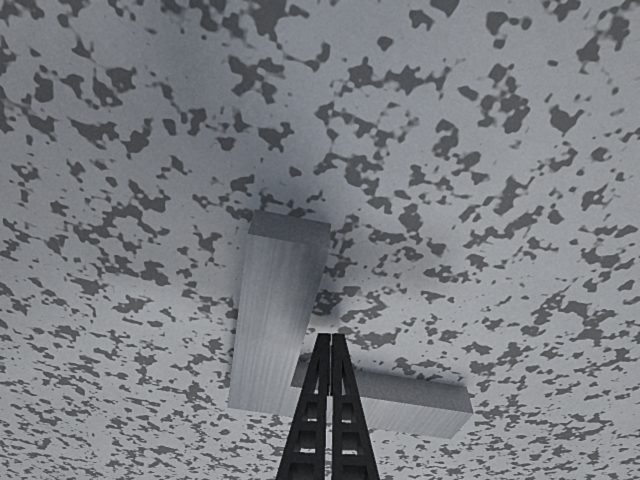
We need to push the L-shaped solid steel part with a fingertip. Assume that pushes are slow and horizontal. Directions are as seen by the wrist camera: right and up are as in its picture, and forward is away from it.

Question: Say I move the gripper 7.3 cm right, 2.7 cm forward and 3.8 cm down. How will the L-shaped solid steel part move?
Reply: It slides along with almost no turn.
